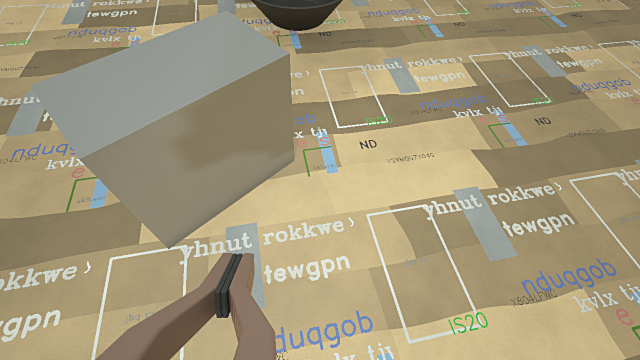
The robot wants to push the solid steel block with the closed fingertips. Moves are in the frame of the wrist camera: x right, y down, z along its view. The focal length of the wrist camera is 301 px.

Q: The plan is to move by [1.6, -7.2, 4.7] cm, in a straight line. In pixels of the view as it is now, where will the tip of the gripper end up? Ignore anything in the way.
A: [285, 123]

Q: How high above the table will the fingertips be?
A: 7.3 cm

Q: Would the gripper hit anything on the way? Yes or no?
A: No
